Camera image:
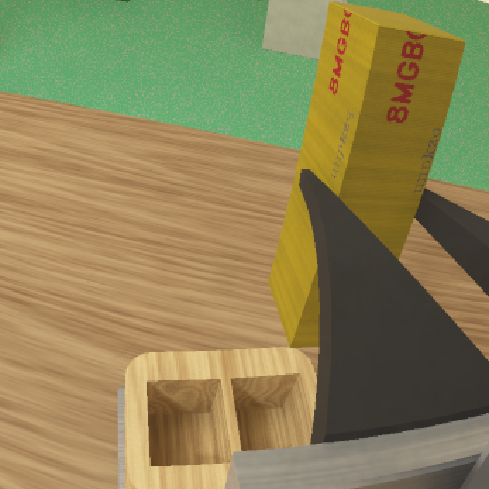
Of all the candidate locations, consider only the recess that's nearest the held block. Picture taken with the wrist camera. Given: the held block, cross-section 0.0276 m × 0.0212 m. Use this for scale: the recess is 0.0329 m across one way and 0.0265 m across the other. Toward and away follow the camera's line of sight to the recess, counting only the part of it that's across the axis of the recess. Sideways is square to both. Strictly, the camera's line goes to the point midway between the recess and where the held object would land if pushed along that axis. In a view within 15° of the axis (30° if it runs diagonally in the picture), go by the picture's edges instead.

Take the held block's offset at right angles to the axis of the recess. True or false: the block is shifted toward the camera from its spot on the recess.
False
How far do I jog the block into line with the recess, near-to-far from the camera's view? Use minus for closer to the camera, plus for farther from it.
-6.3 mm
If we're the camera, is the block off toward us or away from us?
away from us
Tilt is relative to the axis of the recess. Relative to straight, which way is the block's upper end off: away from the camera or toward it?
Its upper end is off away from the camera.
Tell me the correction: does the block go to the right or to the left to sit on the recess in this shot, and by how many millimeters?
To the right, 2.9 millimeters
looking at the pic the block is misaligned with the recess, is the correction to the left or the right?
to the right
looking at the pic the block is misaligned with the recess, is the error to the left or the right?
to the left
